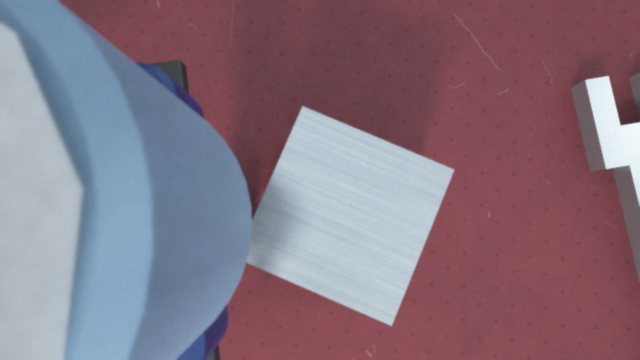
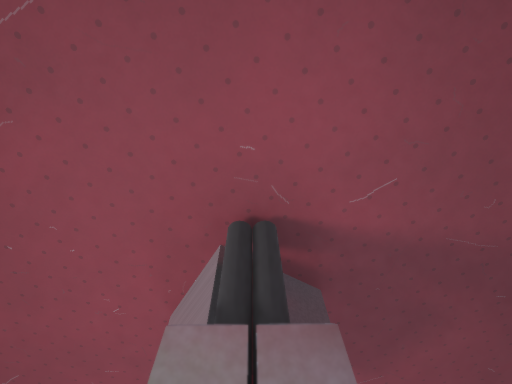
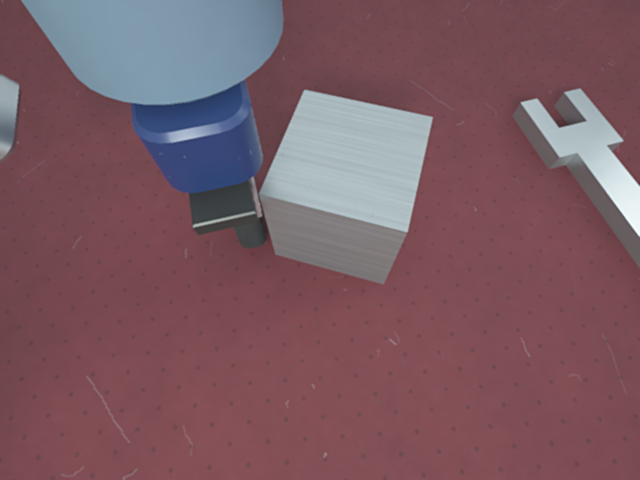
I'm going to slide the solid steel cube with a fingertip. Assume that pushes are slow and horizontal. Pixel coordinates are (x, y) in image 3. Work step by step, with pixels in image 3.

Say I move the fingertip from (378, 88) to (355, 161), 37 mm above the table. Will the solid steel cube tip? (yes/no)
Center of mass: (346, 192)
The push is 37 mm up, and the edge of the base is 31 mm past the center of mass.
Tipping takes table friction over about 0.8, and most tables have less.
Answer: no
